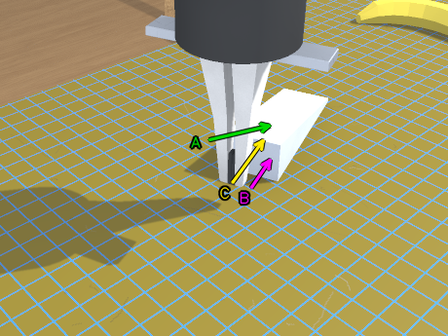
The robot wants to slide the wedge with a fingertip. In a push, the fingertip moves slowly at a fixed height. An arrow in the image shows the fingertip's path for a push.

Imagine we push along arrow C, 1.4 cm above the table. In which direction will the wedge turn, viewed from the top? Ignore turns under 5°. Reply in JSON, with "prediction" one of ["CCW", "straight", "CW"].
{"prediction": "straight"}
